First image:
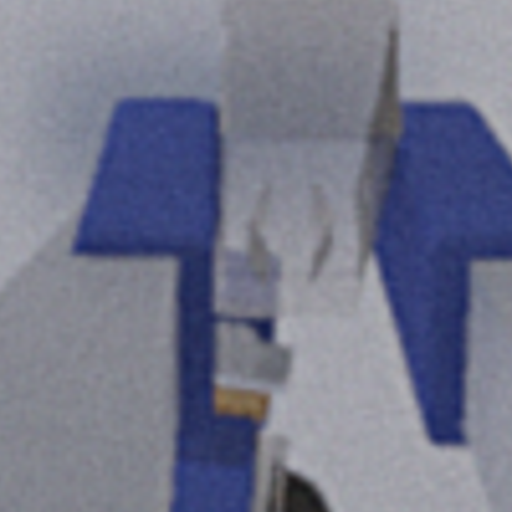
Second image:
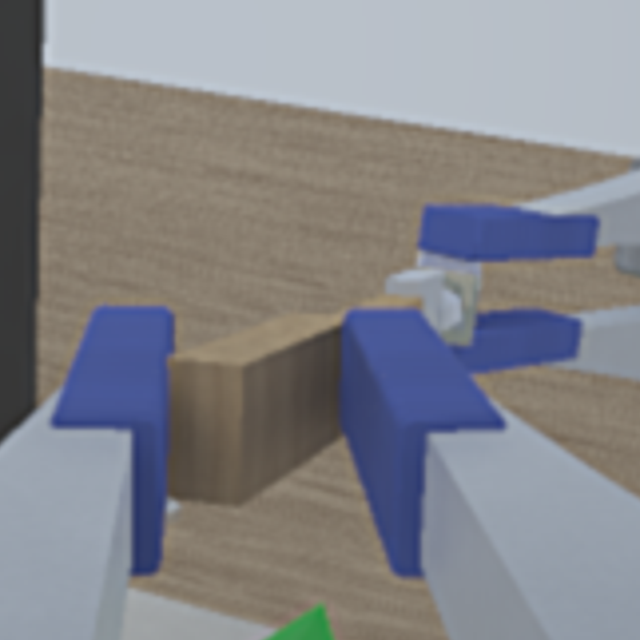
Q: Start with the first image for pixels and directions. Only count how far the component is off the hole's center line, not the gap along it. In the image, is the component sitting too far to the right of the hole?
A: No
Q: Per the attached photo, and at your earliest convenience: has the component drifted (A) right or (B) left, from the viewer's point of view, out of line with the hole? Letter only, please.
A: B
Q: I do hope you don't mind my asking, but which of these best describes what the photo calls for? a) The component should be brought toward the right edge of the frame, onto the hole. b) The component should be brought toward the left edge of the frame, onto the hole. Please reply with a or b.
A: a
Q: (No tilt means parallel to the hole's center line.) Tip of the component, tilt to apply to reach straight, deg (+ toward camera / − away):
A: -12°
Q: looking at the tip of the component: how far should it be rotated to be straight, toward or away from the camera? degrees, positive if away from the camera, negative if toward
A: +12°
